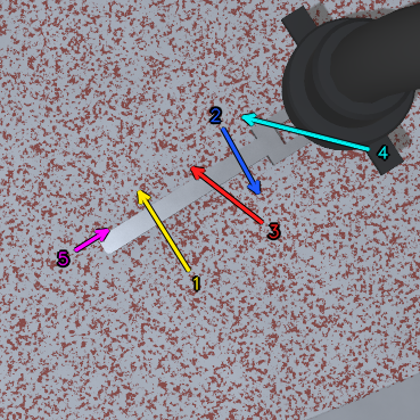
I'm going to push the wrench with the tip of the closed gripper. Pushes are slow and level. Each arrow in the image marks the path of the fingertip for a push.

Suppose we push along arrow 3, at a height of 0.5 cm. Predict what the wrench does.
It slides along with almost no turn.
